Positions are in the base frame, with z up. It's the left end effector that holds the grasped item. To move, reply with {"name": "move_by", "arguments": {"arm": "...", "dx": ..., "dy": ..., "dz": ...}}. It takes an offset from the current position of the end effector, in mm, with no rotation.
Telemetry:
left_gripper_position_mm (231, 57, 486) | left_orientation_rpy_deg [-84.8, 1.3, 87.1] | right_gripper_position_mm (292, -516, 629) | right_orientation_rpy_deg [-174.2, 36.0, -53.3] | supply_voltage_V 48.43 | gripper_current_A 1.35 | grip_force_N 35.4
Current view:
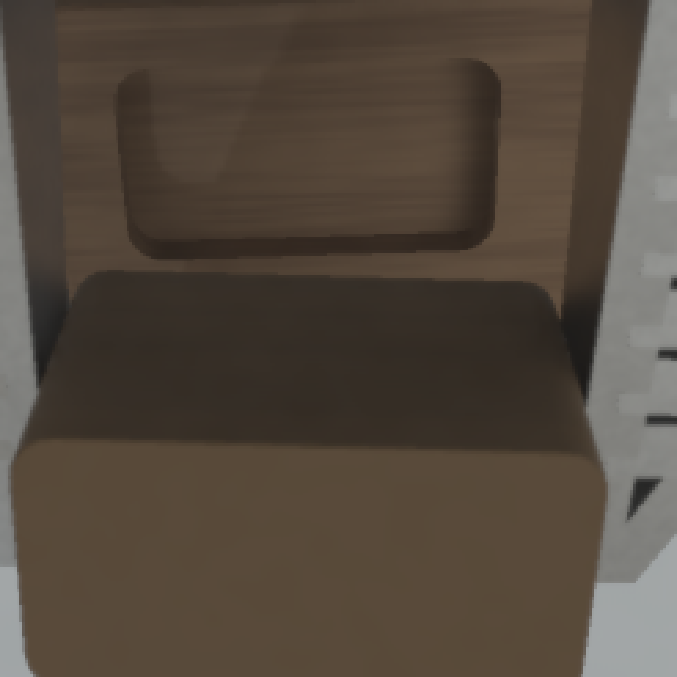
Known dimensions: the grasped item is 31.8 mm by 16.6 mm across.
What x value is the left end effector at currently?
231
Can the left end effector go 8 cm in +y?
{"name": "move_by", "arguments": {"arm": "left", "dx": 0, "dy": 80, "dz": 0}}
